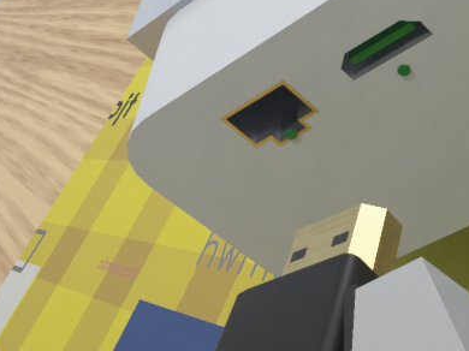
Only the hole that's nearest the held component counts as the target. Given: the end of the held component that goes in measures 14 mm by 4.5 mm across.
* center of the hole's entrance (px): [382, 47]
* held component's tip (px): [342, 228]
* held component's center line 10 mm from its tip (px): [318, 309]

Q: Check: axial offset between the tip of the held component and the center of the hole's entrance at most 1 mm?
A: no
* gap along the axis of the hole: 2.90 cm
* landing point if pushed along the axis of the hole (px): [341, 53]
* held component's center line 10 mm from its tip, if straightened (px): [342, 317]

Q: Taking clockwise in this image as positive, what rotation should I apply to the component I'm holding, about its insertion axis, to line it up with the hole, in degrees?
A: +3°

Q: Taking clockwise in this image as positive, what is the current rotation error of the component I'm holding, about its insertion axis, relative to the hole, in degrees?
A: -3°

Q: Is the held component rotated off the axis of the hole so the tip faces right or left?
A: right

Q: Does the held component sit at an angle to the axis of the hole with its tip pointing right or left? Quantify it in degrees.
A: right, 14°

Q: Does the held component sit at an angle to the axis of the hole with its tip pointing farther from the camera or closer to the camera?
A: farther

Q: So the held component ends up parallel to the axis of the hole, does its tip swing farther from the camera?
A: no

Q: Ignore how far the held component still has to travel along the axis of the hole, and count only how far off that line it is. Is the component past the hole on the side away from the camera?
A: Yes
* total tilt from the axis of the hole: 15°
